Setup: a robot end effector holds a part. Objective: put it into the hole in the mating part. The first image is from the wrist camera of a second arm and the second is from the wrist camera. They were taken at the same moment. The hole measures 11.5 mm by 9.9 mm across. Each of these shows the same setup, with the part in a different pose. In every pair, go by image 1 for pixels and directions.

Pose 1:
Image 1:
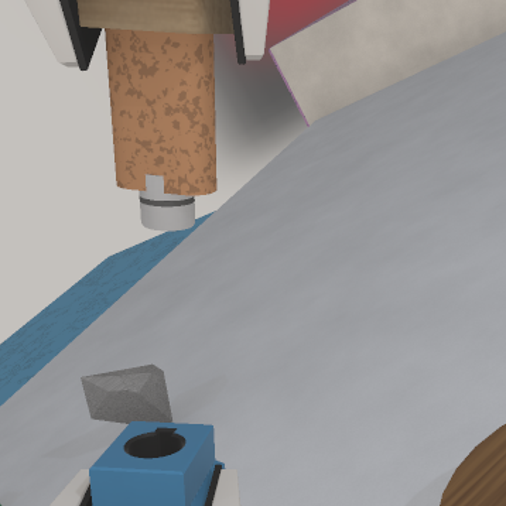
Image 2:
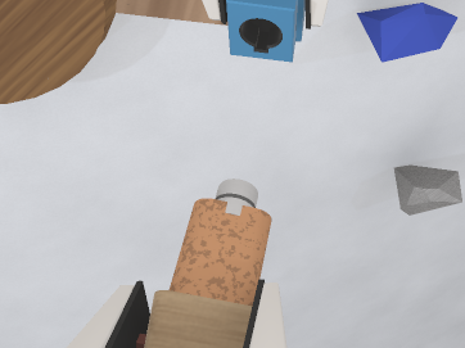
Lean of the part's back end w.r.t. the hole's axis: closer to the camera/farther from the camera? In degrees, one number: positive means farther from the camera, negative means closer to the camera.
-6
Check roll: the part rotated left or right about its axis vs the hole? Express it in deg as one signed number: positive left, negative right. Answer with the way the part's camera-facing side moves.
+8
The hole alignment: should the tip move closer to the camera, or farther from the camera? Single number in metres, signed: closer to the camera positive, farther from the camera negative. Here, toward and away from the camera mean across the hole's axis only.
+0.0129
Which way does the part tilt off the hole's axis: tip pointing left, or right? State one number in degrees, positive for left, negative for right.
+1
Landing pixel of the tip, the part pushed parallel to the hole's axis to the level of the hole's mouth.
(180, 413)

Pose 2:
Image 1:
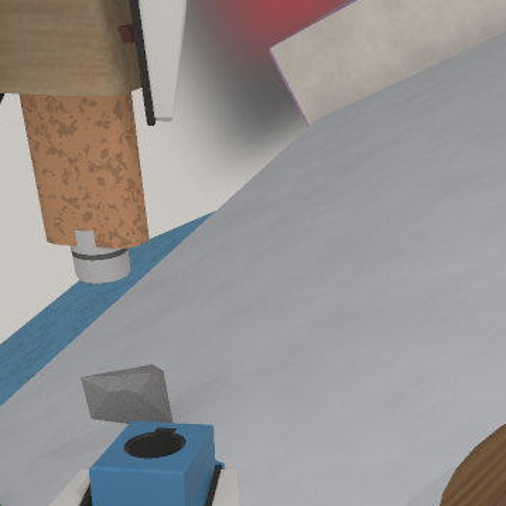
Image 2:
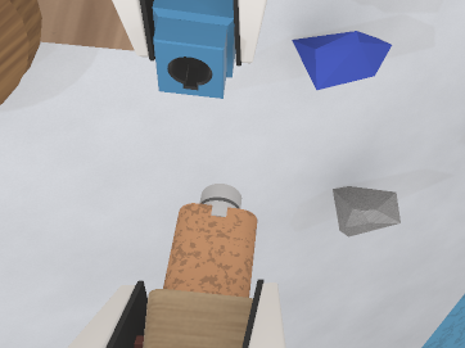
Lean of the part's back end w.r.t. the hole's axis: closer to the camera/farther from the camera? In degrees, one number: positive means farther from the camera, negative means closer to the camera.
-9
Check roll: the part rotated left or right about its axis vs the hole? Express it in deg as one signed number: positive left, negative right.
+3
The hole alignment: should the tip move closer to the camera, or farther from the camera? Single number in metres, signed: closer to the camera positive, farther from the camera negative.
+0.0136
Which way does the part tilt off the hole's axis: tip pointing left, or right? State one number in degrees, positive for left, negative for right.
-3
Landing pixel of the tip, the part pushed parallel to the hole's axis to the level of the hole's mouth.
(117, 418)

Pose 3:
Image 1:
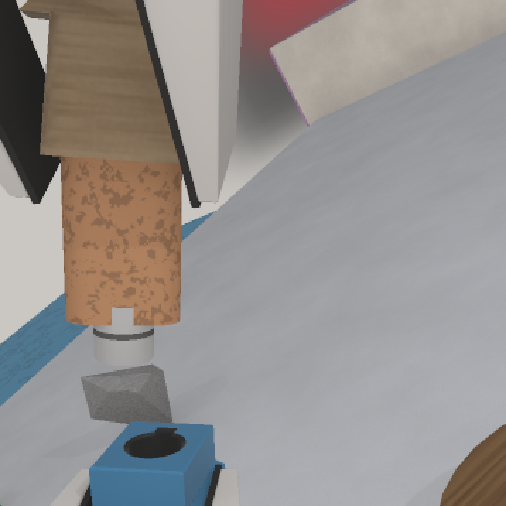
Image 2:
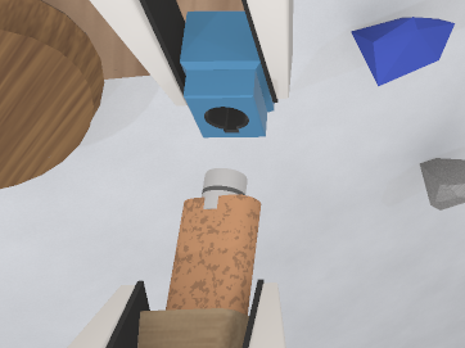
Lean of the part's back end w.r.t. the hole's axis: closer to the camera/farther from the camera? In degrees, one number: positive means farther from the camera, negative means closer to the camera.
+1
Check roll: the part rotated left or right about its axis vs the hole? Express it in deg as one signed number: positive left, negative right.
-19
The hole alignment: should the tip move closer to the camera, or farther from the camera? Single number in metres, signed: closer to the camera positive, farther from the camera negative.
-0.0033
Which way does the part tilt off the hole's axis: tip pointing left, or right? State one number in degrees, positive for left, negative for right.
+4
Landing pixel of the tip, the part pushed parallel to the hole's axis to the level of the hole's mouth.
(132, 454)

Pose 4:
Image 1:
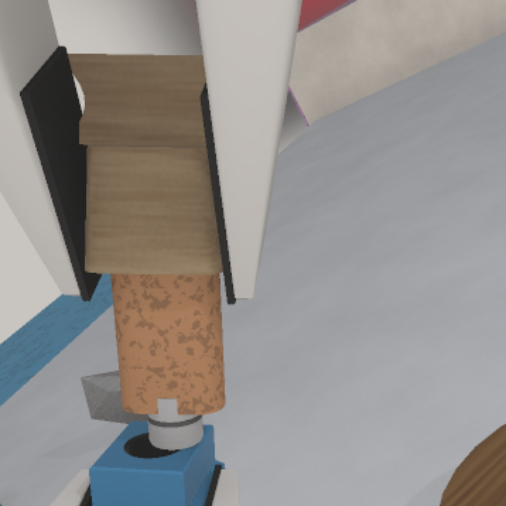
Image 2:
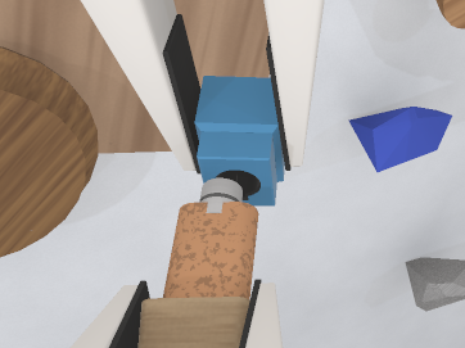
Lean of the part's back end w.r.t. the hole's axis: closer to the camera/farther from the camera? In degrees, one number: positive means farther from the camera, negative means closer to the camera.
0
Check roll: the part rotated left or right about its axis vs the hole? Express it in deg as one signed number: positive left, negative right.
-4
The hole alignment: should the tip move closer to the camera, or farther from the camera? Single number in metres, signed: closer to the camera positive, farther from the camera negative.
+0.0001
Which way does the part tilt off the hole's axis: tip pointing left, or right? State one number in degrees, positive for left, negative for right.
0
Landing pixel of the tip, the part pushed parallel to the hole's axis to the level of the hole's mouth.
(176, 441)
